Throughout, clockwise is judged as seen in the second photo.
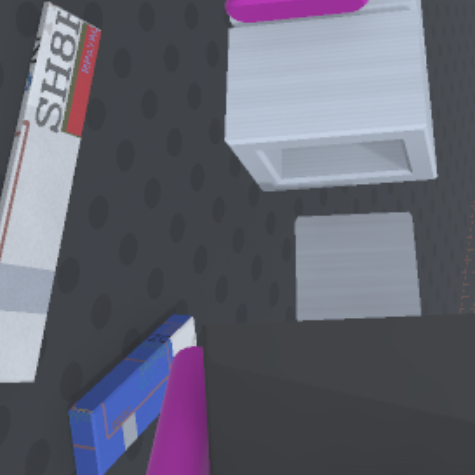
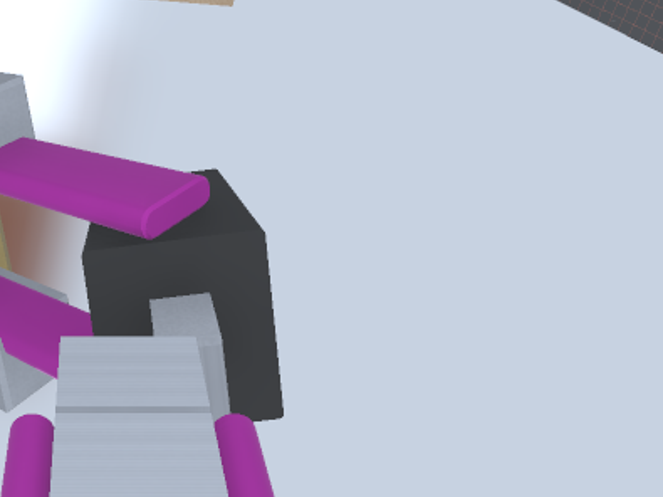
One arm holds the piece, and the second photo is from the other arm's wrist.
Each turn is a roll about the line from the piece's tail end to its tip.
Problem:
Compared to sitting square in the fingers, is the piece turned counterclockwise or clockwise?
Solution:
Clockwise

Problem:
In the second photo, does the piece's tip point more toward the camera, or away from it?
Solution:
Toward
